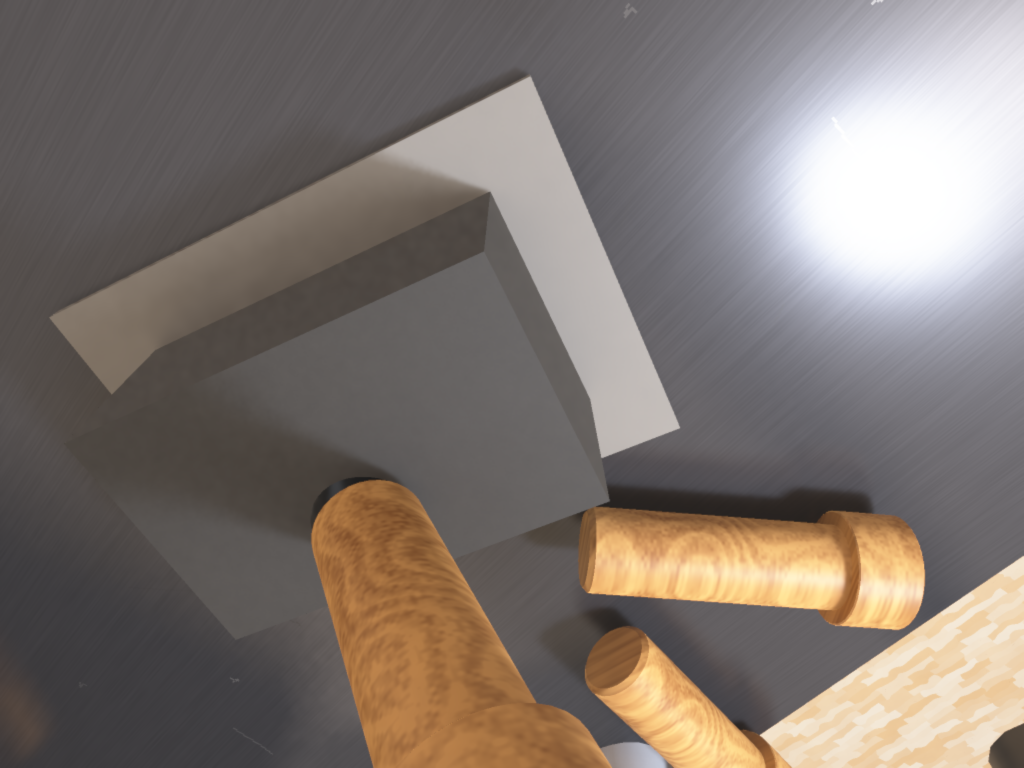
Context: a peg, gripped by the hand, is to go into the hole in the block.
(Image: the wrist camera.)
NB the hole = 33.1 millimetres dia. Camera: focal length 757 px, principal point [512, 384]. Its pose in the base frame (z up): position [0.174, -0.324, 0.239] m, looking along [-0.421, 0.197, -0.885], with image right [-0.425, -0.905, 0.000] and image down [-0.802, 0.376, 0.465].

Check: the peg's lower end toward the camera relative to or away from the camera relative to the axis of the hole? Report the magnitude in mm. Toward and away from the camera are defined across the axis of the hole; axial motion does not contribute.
toward, 5.8 mm
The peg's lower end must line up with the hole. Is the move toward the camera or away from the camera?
away
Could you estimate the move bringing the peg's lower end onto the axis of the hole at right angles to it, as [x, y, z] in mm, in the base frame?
[-4.1, 4.2, 0.0]
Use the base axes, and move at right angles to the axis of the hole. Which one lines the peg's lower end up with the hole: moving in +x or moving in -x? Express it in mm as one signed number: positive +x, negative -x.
-4.1
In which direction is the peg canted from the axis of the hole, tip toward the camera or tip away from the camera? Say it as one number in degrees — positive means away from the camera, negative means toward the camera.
13.2
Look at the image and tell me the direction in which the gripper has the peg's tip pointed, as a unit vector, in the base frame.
[0.06, 0.39, -0.92]
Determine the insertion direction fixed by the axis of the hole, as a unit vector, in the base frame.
[0.00, 0.00, -1.00]
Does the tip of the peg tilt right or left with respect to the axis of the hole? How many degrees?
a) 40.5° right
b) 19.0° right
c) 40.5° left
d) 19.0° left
d
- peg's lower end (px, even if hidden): [368, 528]
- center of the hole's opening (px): [368, 524]
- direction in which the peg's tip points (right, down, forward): [-0.37, -0.33, 0.87]
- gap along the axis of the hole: 8.8 mm
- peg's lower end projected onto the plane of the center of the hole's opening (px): [373, 508]
